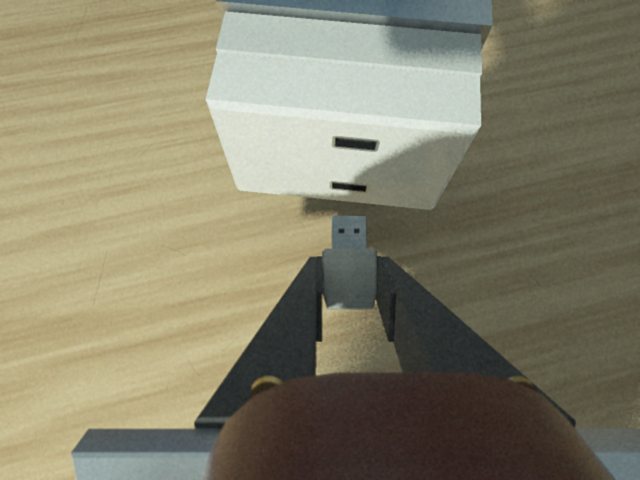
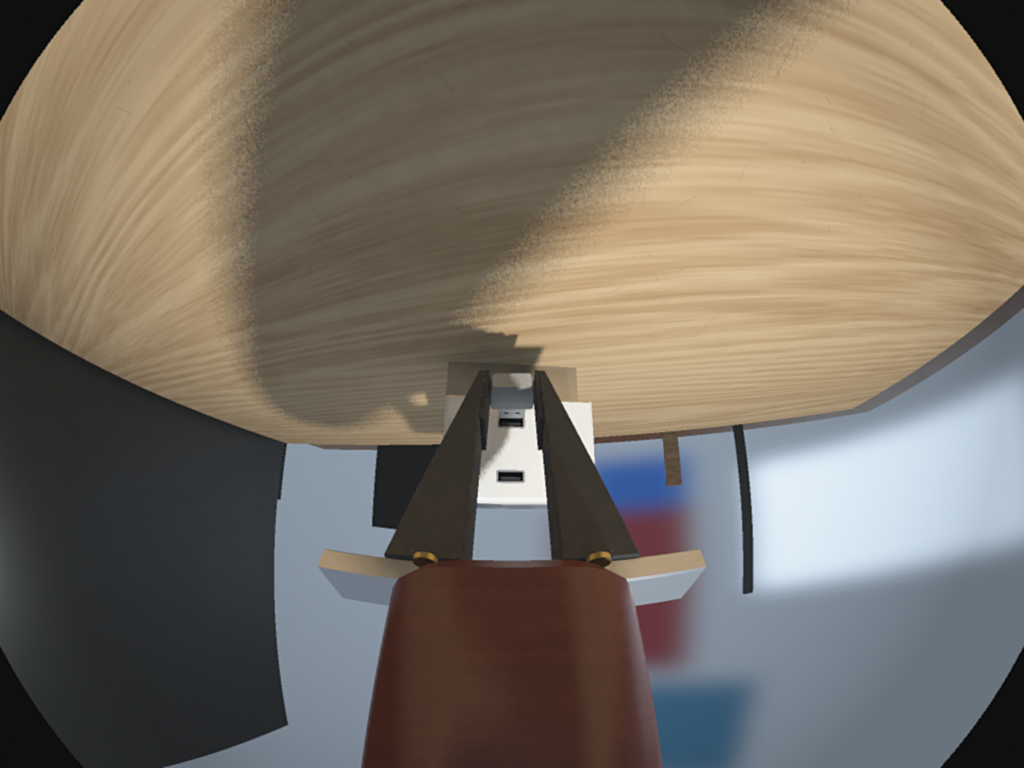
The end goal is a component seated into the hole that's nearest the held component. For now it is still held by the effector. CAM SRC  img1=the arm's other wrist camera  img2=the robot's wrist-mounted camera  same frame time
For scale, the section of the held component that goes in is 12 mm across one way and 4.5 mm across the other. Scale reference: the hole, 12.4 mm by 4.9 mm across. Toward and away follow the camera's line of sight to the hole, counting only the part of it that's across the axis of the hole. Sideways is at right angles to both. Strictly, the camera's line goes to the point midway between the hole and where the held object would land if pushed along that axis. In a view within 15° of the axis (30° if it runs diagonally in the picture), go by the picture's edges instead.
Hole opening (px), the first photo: (349, 187)
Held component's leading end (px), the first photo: (348, 217)
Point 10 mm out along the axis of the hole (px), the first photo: (346, 212)
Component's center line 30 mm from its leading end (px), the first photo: (349, 303)
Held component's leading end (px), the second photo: (512, 413)
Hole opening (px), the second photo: (511, 421)
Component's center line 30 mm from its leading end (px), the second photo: (512, 382)
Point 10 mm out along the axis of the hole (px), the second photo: (513, 416)
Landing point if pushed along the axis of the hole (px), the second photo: (509, 419)
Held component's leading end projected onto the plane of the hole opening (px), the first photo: (351, 188)
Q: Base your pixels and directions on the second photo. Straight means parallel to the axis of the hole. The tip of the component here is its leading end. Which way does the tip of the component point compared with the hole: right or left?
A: Right
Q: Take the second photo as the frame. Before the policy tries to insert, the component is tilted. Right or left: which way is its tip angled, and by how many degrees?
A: Right, 9 degrees
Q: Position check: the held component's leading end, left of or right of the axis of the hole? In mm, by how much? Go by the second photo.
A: Left, 1.1 mm
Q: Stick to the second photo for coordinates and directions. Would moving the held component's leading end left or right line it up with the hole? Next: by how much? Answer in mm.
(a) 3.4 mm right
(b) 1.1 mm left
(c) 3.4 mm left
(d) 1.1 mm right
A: d
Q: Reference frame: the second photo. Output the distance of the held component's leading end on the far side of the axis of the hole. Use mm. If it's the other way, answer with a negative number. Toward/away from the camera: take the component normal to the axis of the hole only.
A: 0.7
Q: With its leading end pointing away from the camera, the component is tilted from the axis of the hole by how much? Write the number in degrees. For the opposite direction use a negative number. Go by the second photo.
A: -5
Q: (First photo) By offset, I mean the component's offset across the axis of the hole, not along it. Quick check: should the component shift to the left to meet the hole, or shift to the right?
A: It should shift to the left.
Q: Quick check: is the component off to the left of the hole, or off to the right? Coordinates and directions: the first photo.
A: It's off to the right.
